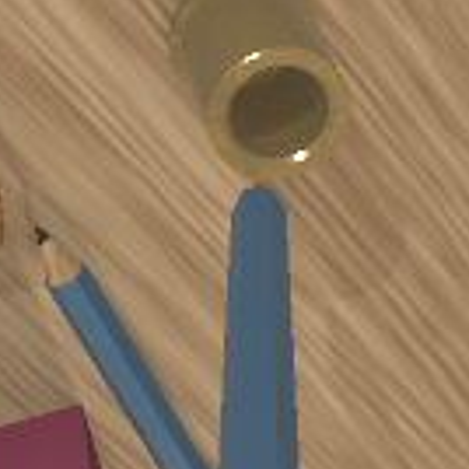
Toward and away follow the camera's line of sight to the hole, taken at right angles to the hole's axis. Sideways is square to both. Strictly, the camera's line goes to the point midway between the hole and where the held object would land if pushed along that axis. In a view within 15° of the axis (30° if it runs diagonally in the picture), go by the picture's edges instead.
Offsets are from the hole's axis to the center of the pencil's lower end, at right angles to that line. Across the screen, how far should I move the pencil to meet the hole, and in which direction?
7.6 mm to the right

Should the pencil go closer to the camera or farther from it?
Closer

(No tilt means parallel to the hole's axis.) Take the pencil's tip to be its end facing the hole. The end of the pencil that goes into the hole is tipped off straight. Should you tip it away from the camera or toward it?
toward

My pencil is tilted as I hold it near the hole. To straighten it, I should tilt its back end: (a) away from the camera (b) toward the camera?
a

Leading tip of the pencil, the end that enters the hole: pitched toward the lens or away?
Away

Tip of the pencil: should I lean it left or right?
Left.

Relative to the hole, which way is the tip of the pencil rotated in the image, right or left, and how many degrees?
Right, 7.4 degrees
